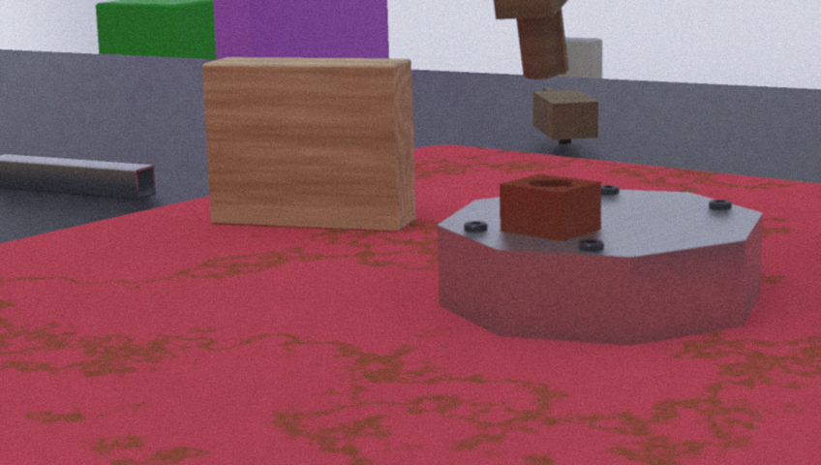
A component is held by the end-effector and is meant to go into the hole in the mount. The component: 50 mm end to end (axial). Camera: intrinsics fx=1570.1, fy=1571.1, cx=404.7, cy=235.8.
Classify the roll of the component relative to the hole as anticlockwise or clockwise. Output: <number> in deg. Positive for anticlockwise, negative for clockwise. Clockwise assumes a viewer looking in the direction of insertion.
21.3

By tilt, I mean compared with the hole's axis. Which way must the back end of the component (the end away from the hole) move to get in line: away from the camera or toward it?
Away from the camera

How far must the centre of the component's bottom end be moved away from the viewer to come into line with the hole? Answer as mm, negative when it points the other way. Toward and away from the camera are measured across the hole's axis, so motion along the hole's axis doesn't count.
-9.0

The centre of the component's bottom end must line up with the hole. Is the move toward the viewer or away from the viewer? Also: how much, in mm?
9.0 mm toward

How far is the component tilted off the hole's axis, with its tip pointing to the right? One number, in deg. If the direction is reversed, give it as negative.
6.1
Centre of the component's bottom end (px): [542, 73]
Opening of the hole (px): [550, 182]
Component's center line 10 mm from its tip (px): [537, 31]
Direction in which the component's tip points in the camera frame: [0.15, 0.91, 0.38]
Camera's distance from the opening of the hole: 35.9 cm
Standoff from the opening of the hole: 23.8 mm
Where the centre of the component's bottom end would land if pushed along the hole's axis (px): [543, 175]
